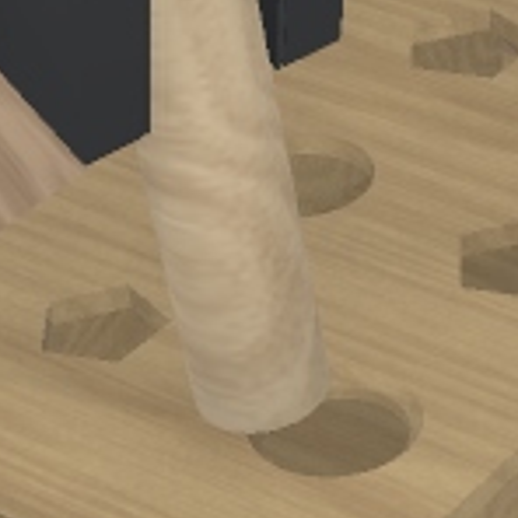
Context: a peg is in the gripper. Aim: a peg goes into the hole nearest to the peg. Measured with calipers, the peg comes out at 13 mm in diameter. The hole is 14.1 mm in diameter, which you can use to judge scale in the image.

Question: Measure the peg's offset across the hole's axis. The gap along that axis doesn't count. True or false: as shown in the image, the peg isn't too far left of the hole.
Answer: False

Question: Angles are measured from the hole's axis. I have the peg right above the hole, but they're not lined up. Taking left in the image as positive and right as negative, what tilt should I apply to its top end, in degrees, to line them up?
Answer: -5°

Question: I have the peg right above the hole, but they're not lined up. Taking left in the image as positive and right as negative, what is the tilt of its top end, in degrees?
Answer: 5°

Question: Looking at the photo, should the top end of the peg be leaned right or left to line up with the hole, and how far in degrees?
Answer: Right, 5°

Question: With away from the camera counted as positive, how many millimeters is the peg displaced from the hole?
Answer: 4.1 mm

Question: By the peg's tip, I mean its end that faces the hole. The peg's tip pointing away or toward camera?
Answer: away

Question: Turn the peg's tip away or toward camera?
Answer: toward
